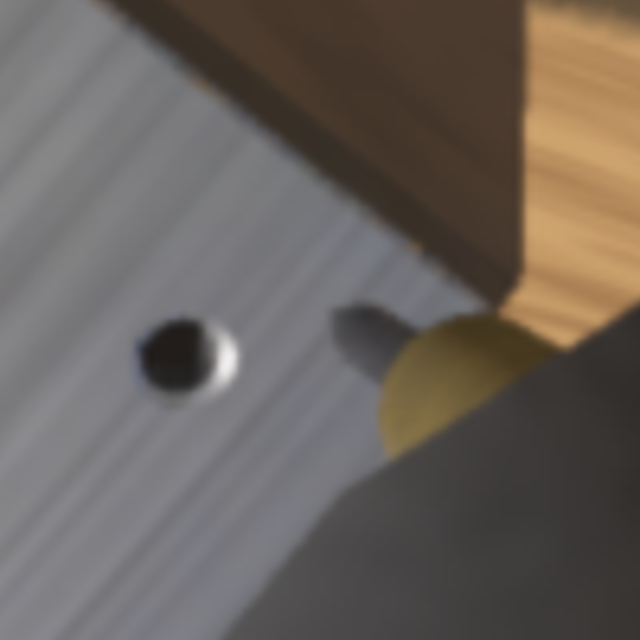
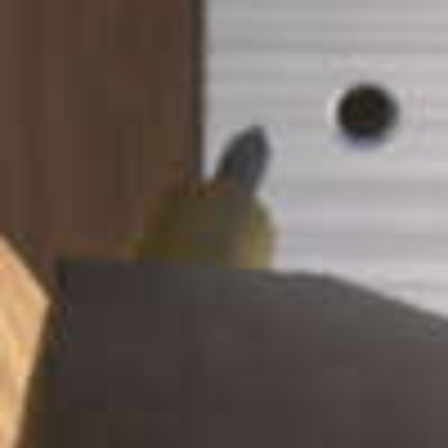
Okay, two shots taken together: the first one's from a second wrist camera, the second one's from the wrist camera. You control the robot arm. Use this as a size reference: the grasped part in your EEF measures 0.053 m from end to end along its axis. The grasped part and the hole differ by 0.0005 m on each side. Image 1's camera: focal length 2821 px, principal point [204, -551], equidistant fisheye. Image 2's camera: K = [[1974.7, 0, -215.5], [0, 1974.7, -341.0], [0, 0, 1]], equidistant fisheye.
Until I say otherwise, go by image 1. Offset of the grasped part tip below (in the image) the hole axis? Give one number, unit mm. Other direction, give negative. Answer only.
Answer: -3.9
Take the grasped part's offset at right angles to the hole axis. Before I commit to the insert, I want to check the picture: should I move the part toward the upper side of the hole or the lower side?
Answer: Move it toward the lower side in the picture.
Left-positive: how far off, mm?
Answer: -5.4 mm
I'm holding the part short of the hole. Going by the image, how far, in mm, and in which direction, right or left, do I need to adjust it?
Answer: 5.4 mm, left
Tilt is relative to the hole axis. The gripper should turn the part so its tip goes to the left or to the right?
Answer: So the tip goes to the right.
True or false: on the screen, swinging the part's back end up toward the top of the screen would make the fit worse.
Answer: True
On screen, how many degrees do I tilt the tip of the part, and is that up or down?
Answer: 5°, up
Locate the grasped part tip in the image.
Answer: [332, 312]
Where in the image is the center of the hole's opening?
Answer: [183, 360]
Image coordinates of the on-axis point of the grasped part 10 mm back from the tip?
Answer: [413, 367]
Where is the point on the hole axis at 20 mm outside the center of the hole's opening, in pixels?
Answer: [296, 527]
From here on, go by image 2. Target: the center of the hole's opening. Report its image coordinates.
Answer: [363, 116]
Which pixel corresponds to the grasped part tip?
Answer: [259, 126]
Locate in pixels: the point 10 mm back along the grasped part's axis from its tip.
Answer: [230, 193]
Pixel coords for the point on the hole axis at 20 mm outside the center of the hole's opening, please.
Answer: [357, 252]
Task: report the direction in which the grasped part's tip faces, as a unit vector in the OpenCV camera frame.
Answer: [0.39, -0.18, 0.91]
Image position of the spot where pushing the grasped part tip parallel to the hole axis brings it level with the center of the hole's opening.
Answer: [265, 92]
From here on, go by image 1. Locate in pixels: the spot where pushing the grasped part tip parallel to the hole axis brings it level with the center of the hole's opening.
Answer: [298, 273]
